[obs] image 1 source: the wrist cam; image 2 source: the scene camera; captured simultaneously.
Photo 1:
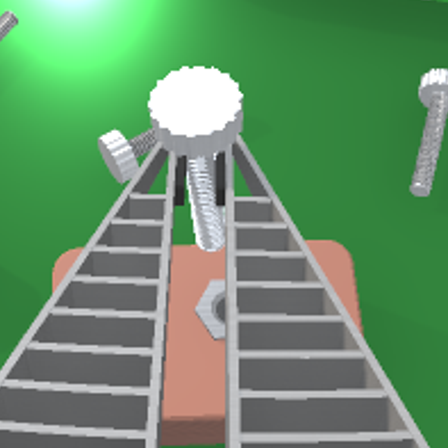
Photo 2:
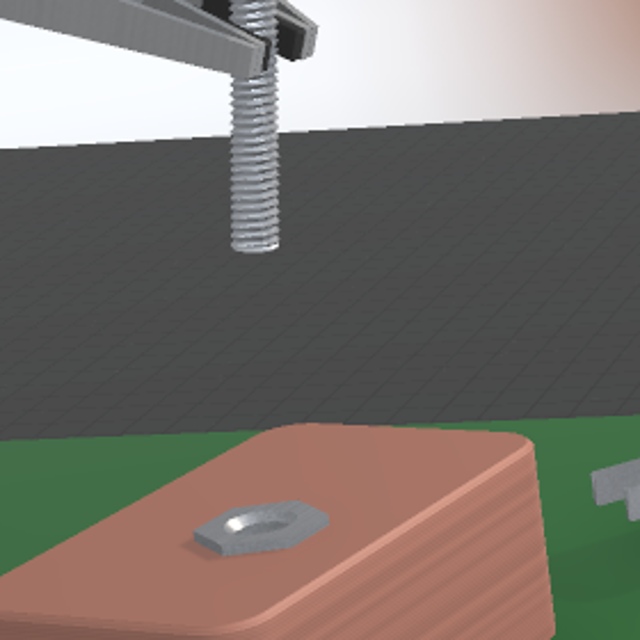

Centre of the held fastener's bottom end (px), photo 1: (211, 239)
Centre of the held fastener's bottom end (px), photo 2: (255, 247)
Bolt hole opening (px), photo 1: (230, 307)
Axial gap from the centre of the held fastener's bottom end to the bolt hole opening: 44.4 mm
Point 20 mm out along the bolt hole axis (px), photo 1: (234, 281)

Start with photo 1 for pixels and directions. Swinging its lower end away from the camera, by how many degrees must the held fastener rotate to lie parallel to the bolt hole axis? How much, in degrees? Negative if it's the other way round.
+4.6
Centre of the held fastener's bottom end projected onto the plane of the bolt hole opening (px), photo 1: (207, 305)
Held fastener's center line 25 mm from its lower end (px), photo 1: (204, 182)

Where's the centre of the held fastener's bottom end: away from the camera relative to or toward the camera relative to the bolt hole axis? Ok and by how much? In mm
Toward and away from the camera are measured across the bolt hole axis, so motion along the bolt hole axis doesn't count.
0.1 mm away
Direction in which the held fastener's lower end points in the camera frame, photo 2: [-0.02, 0.99, 0.15]
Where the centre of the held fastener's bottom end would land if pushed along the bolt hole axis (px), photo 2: (290, 508)

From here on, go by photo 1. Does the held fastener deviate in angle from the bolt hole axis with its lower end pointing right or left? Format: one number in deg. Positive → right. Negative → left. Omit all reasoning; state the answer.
+5.4

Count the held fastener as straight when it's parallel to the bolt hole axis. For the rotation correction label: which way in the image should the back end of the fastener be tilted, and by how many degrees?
Right, 5.4°
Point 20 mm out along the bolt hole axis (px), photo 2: (244, 404)
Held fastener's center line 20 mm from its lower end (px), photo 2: (254, 126)
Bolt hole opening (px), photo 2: (260, 522)

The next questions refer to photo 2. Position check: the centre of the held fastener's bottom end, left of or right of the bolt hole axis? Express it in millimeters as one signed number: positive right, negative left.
+5.1

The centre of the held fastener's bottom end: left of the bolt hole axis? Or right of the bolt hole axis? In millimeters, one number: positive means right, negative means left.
+5.1
